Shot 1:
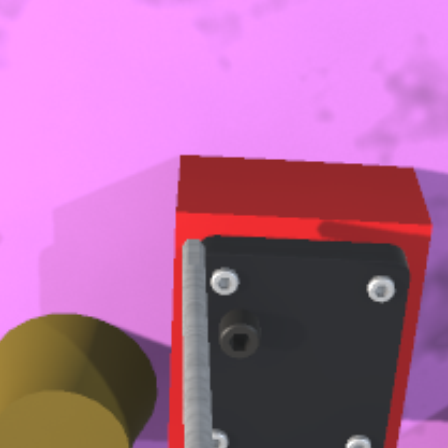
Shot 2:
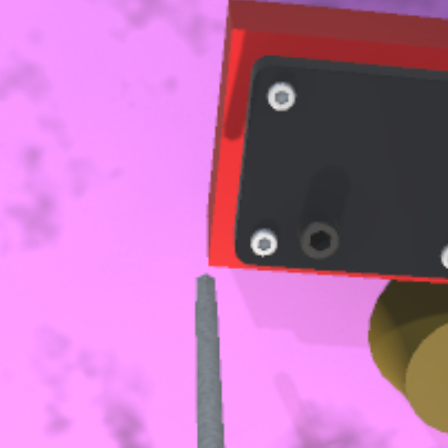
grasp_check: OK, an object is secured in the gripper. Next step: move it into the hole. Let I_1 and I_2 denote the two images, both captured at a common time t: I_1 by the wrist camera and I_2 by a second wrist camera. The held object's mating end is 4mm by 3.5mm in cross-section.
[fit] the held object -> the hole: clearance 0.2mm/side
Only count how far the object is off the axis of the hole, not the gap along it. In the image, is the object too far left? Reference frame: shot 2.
Yes
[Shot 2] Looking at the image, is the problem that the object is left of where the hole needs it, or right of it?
It's left of it.
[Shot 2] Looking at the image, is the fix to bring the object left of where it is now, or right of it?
The fix is to bring it right.
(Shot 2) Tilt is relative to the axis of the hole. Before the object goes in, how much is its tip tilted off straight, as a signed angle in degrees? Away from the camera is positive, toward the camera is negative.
+2°
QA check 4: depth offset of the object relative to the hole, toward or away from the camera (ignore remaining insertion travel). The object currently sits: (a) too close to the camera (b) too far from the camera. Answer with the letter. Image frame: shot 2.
b
